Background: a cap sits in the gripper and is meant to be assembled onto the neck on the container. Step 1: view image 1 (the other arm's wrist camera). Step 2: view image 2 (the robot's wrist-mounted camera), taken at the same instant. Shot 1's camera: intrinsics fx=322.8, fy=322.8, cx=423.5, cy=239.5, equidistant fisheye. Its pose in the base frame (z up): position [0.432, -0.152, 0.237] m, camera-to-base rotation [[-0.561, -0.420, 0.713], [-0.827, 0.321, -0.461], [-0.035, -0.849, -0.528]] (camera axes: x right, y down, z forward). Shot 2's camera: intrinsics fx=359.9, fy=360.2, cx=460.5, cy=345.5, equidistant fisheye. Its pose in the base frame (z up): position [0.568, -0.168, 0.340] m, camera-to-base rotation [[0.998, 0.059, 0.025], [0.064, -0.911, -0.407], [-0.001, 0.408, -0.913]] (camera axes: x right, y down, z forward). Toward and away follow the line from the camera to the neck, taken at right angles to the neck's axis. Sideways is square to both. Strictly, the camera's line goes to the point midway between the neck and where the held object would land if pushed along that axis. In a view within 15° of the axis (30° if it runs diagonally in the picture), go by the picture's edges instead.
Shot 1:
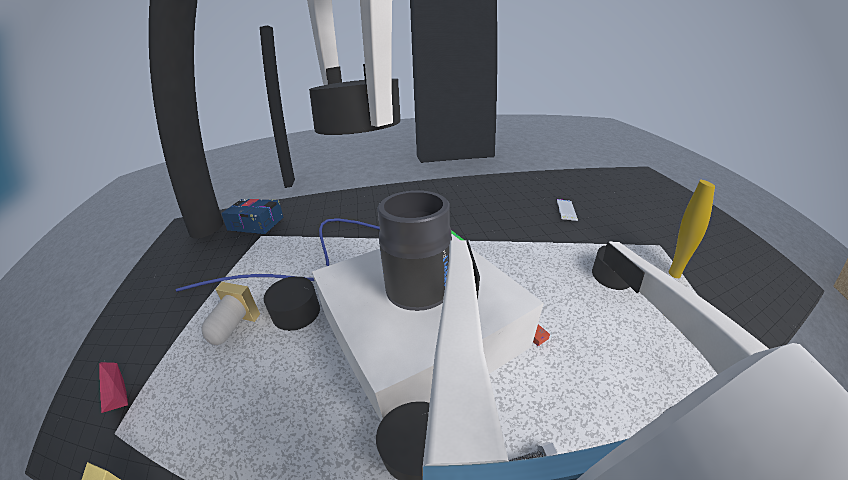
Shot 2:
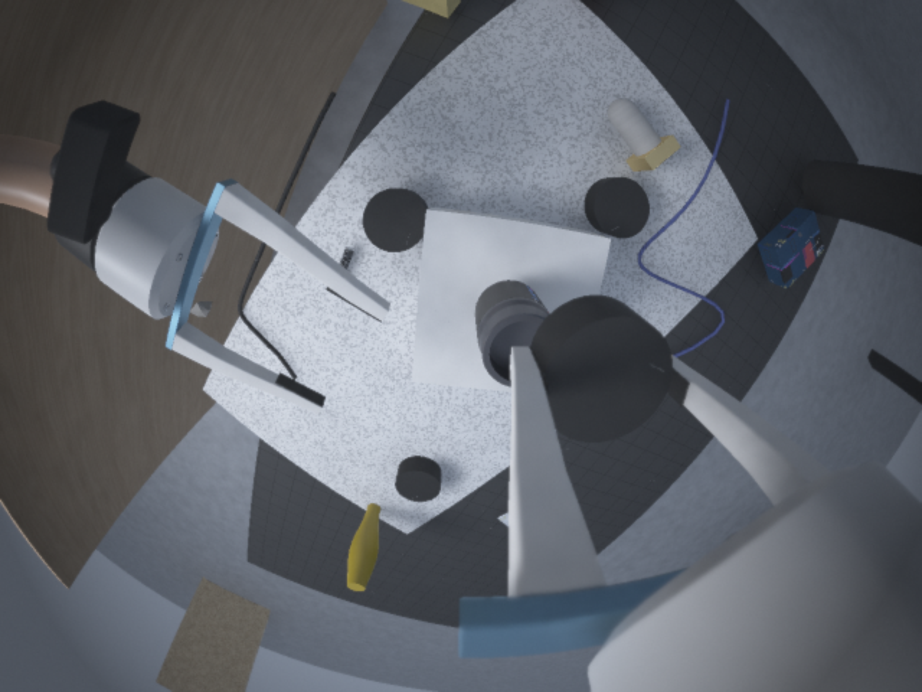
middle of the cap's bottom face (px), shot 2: (589, 354)
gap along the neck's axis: 61.0 mm

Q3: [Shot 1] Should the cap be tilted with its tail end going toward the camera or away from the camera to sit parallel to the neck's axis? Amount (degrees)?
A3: 0.0 degrees
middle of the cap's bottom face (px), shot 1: (357, 124)
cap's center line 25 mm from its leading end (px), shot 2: (608, 381)
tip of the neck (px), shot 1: (413, 204)
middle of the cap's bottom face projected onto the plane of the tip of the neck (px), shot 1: (367, 206)
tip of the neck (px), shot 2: (523, 353)
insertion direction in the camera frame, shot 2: [0.00, -0.41, 0.91]
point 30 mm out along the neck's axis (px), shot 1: (411, 164)
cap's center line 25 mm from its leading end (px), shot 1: (354, 87)
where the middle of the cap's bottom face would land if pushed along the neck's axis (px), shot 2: (557, 311)
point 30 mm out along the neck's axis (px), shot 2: (531, 376)

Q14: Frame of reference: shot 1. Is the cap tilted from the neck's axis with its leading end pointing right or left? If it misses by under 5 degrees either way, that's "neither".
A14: neither
